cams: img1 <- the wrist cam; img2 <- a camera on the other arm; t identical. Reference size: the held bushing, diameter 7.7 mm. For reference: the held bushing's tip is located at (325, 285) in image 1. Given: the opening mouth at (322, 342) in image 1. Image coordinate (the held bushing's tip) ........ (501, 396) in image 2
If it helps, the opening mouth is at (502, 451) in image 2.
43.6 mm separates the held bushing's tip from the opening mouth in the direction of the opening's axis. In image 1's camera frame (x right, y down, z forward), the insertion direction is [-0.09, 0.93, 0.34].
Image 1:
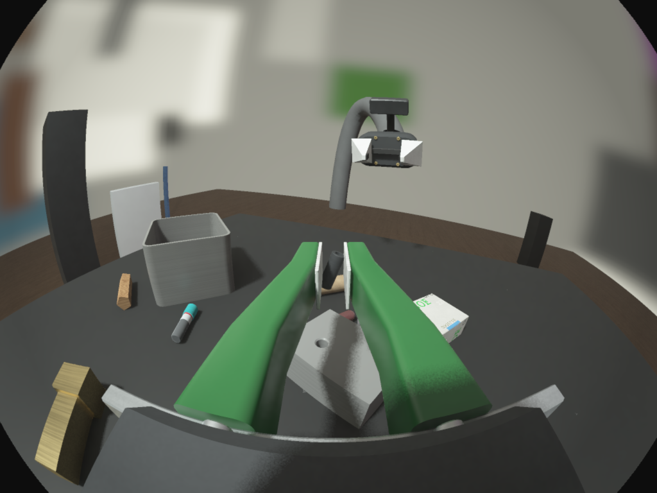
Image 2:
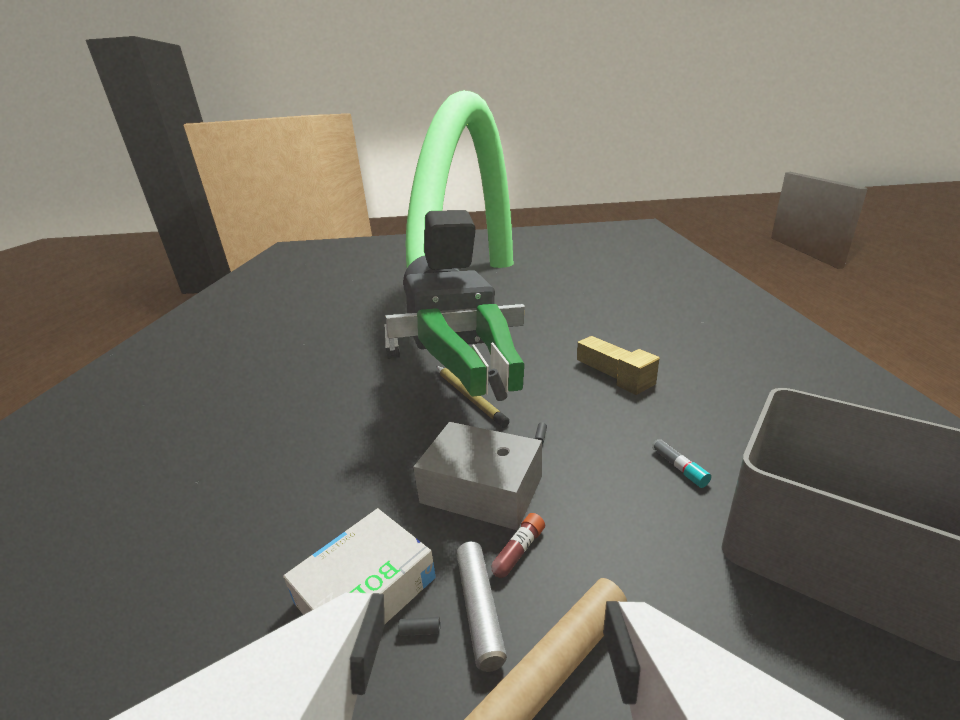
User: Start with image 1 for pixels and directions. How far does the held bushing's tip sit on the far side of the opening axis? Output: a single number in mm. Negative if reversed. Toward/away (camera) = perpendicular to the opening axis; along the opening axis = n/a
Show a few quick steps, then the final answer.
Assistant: Image 1: bottom at (325, 285), opening at (322, 342)
Image 2: bottom at (501, 396), opening at (502, 451)
Let g be the gap along the axis, d the offset away from image 1's camera, and s the offset to the right in image 1
s ≈ -1.2 mm
In image 1 it looks 31.7 mm out along the axis: 0.72 g + 0.7 d = 31.7
In image 2 it looks 33.7 mm out along the axis: 0.78 g - 0.61 d - 0.17 s = 33.7
Solving: g = 43.4 mm, d = 0.6 mm
Answer: 0.6

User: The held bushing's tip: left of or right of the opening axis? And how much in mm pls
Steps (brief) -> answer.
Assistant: Bottom at (325, 285), opening at (322, 342)
Gap along the axis ≈ 43.6 mm
Pushed straight in, it lands at (320, 342)
Its miss has a component of 1.9 px left
Scale that way ≈ 1.53 px/mm
Offset = 1.9 / 1.53 = 1.2 mm
Answer: 1.2 mm left

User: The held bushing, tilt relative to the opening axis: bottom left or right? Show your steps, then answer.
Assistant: Bottom at (325, 285)
20 mm back along its center line: (338, 254)
If it were straight, that would be at (327, 252)
The difference has a component of 10.9 px right
At about 1.9 px/mm, that's 10.9 / 1.9 = 5.7 mm
Its top leans asin(5.7 / 20) = 17° that way, so its bottom points left
Answer: left
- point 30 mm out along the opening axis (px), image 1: (325, 306)
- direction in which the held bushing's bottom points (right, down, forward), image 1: [-0.37, 0.88, 0.28]
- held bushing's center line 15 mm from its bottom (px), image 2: (494, 379)
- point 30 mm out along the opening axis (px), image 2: (500, 414)
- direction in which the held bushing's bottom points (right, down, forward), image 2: [0.32, 0.77, 0.55]
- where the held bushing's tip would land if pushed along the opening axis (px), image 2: (504, 451)

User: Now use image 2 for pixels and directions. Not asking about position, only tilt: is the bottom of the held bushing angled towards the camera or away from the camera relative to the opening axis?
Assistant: away

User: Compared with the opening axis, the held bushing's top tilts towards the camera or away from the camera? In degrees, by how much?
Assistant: 7 degrees towards

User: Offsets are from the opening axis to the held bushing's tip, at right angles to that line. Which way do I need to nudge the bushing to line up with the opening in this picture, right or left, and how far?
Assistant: Left, 1.3 mm
